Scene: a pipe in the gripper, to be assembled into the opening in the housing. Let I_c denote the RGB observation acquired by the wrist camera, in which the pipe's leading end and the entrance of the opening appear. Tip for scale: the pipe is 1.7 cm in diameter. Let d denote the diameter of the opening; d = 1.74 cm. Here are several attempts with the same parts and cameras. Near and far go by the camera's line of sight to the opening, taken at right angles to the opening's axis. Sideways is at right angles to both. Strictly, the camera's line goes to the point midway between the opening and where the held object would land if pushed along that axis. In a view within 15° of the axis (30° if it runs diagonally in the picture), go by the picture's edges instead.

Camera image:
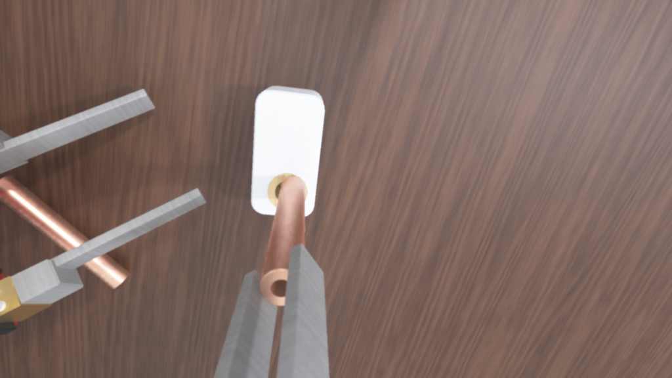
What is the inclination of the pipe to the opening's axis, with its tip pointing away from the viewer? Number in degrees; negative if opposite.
+1

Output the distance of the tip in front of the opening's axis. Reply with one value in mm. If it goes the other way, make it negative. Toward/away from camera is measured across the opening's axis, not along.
+5

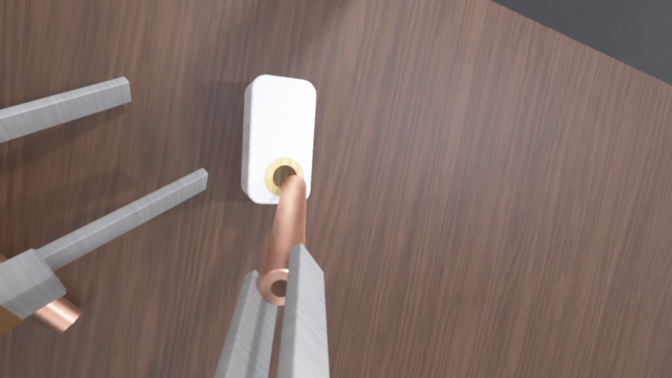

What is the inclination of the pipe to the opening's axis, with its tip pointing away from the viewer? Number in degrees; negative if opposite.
+10

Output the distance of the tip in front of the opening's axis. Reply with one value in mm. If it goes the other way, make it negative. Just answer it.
-7
